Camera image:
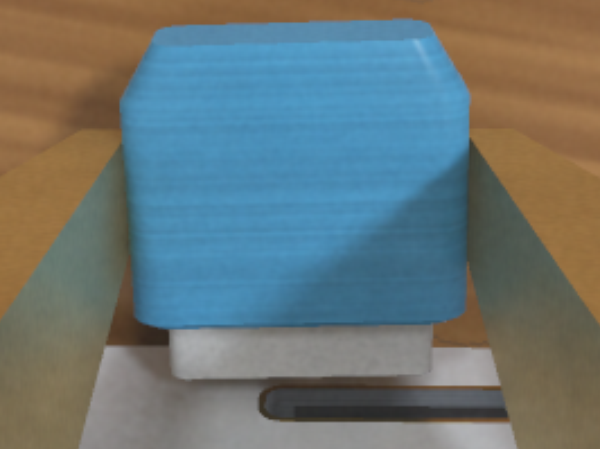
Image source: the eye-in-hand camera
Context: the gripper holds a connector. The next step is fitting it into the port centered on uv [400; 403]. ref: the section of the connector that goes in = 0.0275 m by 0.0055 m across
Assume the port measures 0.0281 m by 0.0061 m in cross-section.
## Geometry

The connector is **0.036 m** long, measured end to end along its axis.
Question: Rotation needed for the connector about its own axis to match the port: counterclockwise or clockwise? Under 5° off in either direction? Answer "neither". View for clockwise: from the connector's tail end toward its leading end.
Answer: neither
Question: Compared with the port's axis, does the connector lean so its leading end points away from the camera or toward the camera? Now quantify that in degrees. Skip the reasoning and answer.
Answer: away, 1°
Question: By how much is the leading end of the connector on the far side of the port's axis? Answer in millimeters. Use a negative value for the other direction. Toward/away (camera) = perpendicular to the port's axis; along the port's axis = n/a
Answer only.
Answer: +2.3
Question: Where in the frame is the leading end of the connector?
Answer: [301, 365]
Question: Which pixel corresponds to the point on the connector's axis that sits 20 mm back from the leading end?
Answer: [296, 189]
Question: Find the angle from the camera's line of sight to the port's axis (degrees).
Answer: 61°
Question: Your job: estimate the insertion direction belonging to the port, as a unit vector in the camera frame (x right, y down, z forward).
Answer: [0.01, 0.96, 0.28]
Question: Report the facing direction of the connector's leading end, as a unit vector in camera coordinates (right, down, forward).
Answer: [0.03, 0.95, 0.30]
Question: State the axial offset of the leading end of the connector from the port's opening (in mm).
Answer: 2.9 mm
